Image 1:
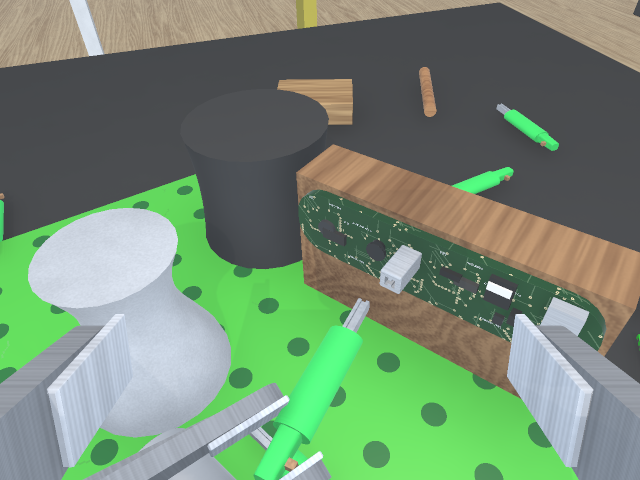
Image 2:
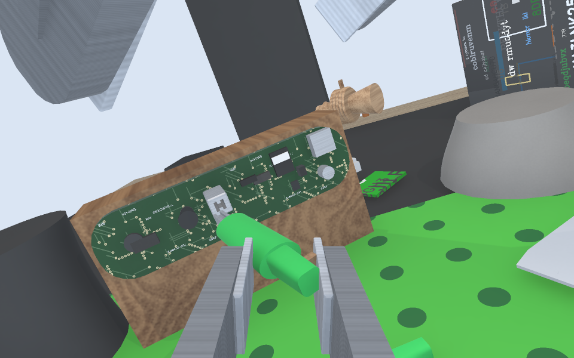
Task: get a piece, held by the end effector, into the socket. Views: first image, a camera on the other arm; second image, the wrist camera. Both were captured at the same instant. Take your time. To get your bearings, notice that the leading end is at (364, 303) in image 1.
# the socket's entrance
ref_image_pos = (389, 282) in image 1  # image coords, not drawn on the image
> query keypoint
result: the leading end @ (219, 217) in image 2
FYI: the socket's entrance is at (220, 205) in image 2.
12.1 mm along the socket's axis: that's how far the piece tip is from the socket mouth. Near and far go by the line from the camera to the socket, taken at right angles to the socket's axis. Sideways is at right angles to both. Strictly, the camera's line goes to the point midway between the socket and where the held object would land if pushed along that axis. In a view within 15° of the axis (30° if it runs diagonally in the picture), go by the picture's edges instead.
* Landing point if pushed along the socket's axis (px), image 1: (383, 279)
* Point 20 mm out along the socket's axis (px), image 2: (229, 221)
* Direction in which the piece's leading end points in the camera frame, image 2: [-0.45, -0.12, 0.89]
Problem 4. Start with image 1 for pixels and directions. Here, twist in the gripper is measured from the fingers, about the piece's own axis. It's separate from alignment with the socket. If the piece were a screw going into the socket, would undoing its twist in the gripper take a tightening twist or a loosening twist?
It would take a tightening twist of 24 degrees.
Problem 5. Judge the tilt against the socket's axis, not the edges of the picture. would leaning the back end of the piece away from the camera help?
yes
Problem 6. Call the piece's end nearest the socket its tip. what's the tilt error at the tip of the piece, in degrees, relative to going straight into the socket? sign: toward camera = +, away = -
-3°
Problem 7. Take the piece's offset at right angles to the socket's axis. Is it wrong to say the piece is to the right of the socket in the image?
Yes
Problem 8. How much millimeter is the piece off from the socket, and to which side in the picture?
2.0 mm to the left
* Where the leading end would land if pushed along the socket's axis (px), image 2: (214, 207)
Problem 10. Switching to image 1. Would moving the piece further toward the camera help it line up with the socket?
Yes
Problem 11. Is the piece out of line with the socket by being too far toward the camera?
No
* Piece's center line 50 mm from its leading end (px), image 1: (283, 447)
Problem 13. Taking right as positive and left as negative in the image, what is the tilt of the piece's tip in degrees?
-8°
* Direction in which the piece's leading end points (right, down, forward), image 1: [0.45, -0.61, 0.65]
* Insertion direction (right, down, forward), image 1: [0.59, -0.56, 0.59]
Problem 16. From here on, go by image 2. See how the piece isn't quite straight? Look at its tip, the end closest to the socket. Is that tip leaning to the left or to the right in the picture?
Left
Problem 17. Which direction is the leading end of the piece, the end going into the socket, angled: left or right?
left
